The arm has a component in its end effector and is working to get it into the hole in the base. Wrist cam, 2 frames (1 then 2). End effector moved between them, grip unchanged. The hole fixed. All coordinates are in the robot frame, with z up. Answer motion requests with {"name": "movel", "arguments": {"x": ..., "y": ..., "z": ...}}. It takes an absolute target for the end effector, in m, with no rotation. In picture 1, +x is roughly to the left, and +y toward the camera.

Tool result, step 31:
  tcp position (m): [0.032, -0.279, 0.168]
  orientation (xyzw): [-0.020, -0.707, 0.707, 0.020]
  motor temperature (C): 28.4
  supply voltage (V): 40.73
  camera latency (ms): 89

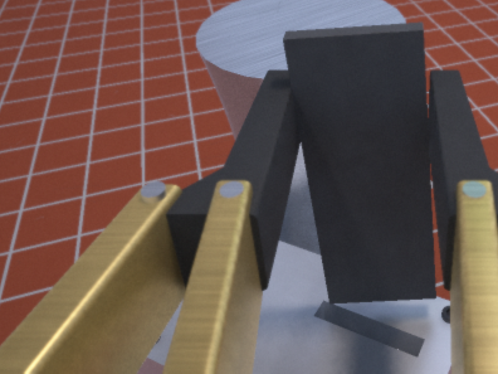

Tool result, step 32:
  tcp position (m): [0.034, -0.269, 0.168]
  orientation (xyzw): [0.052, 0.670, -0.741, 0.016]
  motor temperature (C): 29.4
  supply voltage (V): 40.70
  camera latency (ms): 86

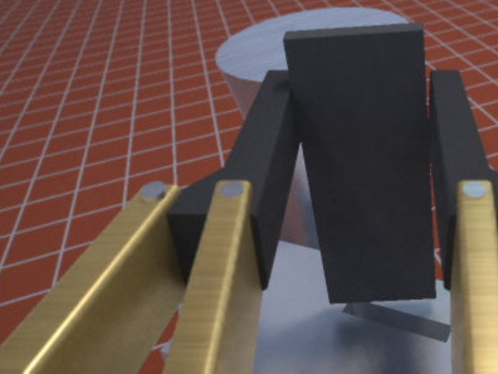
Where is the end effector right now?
[0.034, -0.269, 0.168]

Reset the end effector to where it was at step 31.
{"name": "movel", "arguments": {"x": 0.032, "y": -0.279, "z": 0.168}}

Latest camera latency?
86 ms
